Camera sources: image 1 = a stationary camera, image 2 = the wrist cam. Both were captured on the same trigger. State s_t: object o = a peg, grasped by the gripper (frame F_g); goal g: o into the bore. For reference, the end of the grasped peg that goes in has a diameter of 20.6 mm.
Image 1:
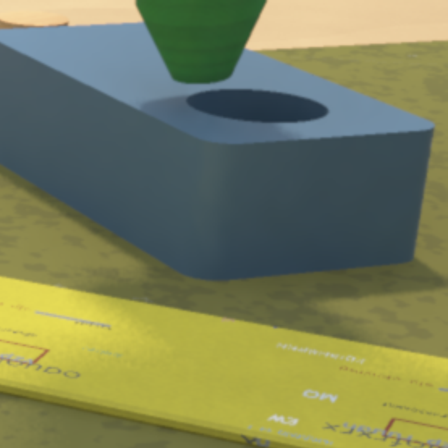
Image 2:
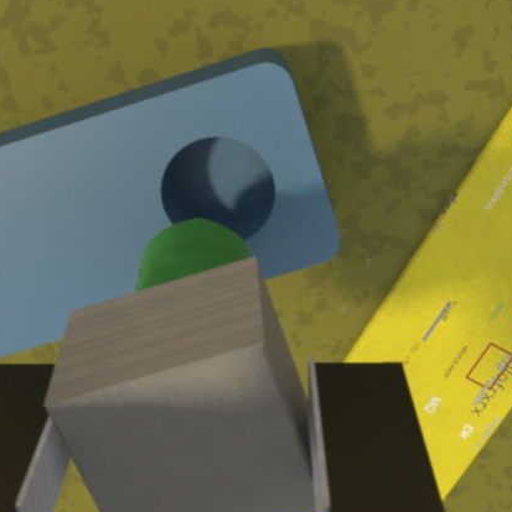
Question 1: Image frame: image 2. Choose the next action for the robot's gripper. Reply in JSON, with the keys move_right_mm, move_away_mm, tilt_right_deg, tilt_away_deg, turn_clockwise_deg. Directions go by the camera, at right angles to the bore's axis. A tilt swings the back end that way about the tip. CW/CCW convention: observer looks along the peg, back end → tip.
{"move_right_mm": 2.1, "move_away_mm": -9.0, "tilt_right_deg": -4, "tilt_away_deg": -7, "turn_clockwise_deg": 0}

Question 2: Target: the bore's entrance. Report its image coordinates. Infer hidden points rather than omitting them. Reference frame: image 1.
(257, 105)

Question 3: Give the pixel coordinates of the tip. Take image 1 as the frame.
(201, 75)

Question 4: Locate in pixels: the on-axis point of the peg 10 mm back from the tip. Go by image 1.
(201, 14)

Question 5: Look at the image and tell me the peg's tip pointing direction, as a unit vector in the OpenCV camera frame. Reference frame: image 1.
[0.10, 0.90, 0.43]

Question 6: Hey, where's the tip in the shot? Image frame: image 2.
(198, 240)

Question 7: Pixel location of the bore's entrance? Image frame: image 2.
(217, 192)

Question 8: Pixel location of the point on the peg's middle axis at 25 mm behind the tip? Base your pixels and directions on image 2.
(196, 308)

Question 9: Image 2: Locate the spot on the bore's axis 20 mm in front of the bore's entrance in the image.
(212, 226)

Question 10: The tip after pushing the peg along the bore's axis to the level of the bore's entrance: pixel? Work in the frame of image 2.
(199, 233)

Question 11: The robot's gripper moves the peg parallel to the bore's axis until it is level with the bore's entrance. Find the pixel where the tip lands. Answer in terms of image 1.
(198, 98)

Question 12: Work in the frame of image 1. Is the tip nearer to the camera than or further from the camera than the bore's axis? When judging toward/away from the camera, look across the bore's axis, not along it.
further
